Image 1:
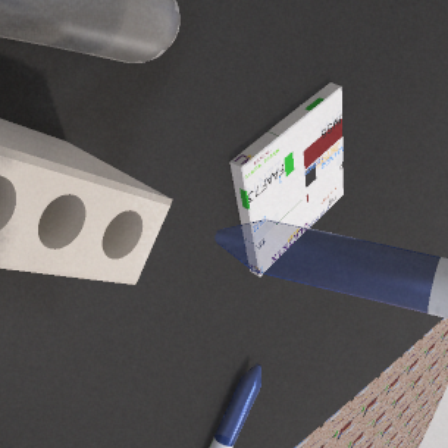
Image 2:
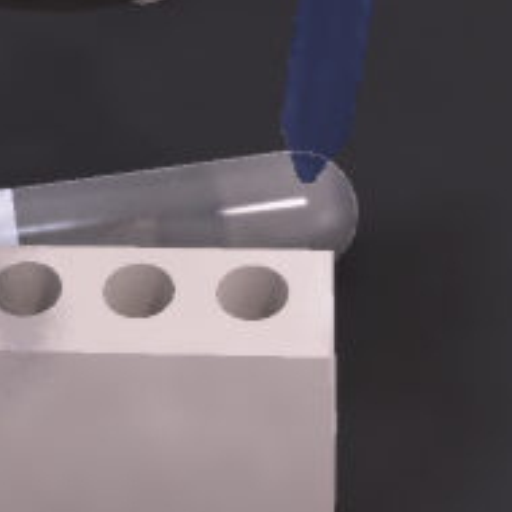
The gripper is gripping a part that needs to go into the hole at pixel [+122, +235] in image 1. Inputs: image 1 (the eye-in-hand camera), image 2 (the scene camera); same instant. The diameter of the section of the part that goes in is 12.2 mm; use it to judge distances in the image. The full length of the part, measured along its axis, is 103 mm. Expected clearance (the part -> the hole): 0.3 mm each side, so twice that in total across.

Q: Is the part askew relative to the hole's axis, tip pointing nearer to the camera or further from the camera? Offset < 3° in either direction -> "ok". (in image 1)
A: Nearer
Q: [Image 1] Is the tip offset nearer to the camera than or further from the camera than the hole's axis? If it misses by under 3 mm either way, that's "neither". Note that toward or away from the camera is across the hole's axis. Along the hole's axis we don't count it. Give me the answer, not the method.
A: Further
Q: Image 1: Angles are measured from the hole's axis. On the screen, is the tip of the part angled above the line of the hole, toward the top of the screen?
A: No
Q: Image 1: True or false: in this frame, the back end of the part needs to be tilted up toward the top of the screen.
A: False
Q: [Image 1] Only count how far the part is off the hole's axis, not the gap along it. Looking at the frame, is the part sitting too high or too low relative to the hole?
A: Too high
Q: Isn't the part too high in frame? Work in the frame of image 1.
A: Yes
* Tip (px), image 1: [218, 236]
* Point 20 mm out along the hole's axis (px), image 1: [180, 271]
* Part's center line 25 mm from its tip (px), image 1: [318, 258]
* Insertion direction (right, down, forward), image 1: [-0.81, -0.44, 0.39]
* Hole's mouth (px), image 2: [252, 292]
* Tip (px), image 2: [306, 178]
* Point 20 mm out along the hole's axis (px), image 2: [248, 214]
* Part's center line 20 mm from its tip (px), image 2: [322, 79]
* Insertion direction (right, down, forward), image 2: [0.08, 0.76, 0.64]
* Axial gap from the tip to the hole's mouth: 18.9 mm
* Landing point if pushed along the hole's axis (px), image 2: [308, 252]
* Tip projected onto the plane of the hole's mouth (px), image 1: [163, 205]
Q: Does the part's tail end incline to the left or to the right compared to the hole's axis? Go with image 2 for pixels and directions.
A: Right
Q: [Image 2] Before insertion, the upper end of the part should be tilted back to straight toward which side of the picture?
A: Left
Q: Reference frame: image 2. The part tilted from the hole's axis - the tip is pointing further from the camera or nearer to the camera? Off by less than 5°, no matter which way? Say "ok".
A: Nearer
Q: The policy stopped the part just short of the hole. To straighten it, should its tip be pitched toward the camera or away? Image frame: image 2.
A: Its tip should be pitched away from the camera.
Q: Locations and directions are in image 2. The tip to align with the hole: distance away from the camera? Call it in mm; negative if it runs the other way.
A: -9.0
